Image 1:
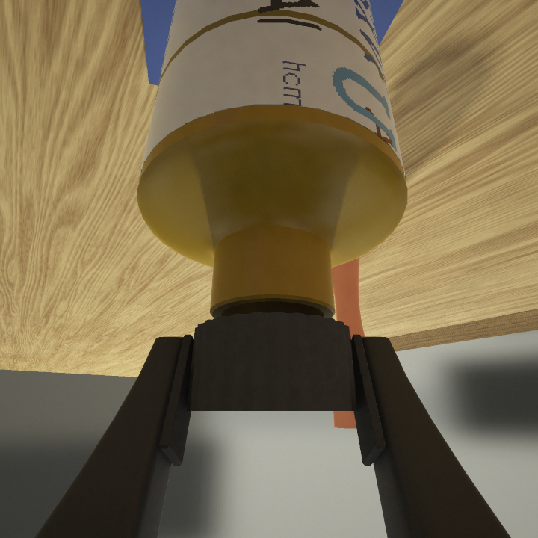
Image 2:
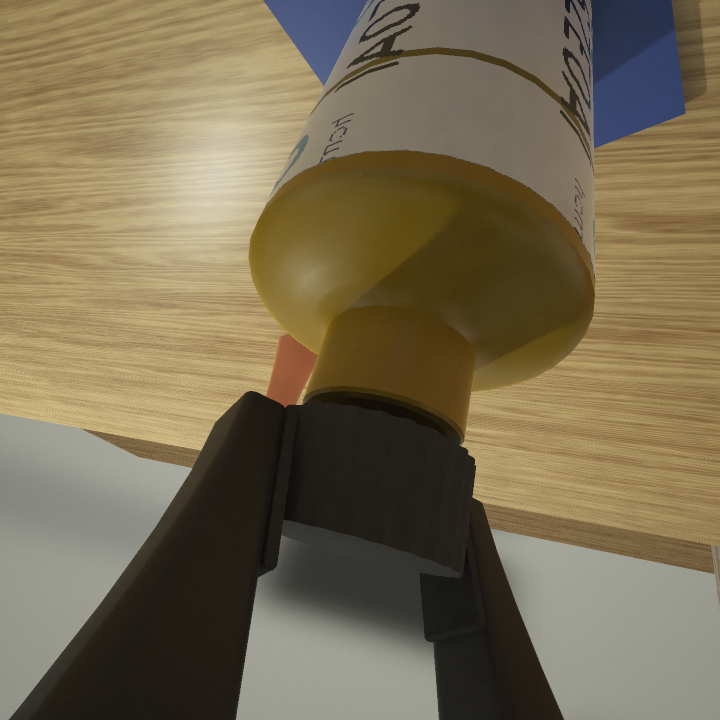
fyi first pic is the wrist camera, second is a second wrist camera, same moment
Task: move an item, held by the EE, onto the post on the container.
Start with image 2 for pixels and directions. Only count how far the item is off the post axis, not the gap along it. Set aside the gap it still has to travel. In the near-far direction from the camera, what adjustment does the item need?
Move it nearer the camera.

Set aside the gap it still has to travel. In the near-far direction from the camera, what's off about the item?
It's too far from the camera.
